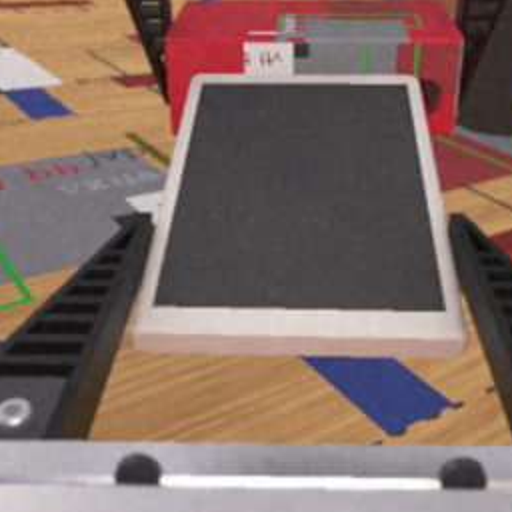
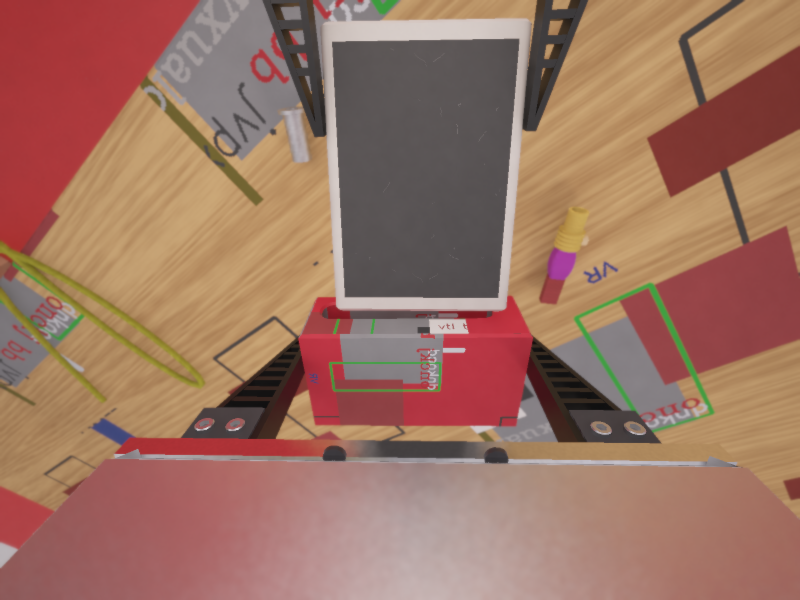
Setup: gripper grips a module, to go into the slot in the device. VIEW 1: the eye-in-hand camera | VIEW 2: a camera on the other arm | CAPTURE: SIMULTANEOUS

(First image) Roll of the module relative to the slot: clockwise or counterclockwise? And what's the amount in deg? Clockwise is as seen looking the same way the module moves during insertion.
0°

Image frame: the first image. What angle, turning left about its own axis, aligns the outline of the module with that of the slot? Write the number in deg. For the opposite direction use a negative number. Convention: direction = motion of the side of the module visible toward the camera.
0

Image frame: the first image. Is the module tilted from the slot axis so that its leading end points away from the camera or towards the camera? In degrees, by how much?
12° towards

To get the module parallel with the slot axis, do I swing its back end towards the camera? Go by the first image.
Yes

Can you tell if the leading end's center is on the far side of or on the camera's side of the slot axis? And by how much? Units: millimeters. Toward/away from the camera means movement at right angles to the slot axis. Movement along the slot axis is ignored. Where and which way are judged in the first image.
6 mm to the camera's side

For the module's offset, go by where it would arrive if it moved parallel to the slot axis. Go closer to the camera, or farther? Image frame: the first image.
Farther.

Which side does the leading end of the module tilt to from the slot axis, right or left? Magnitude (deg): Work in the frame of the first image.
1° right

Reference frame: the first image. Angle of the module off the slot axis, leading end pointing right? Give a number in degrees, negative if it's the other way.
1
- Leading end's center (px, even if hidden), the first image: [304, 84]
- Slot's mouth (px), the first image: [322, 100]
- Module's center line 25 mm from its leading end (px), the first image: [302, 141]
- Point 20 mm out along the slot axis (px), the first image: [324, 129]
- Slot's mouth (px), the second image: [406, 309]
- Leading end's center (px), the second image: [420, 308]
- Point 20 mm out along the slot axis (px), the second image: [405, 259]
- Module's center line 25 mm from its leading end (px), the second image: [421, 236]
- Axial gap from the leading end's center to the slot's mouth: 4 mm
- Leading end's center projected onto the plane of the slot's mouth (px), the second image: [420, 317]
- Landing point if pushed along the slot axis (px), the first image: [304, 79]
